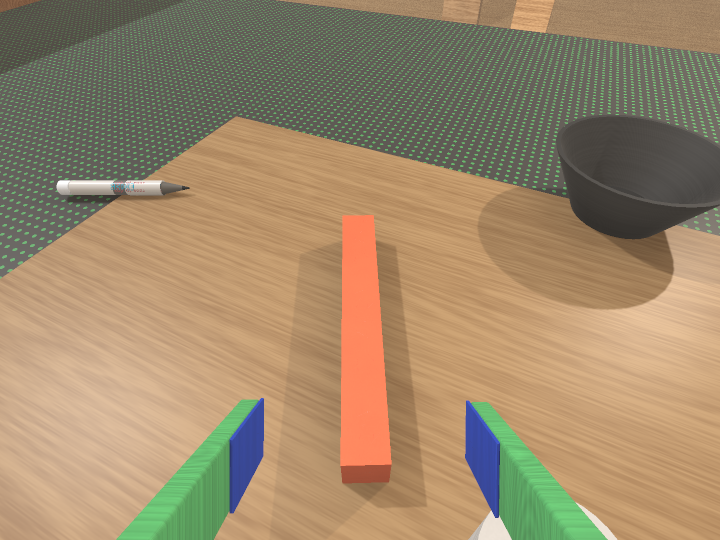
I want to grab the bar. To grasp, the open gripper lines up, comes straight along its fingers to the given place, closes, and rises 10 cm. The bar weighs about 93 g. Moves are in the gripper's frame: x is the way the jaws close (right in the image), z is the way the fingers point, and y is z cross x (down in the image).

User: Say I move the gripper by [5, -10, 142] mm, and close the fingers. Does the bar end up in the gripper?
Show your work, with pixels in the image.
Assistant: Open fingertips: [327, 320] and [419, 321]
Their height above the table: 16 mm
Way in: clear.
The fingers overlap it by 21 mm from their tips.
Width at the pads: 22 mm
Once gripped, the pads press on it head-on.
Weight: about 93 g
Center of mass: [361, 322]
The pads can hold that.
Answer: Yes

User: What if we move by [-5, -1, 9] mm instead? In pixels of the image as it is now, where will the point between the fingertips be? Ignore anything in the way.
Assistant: [349, 413]

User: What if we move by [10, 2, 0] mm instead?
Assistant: [398, 434]
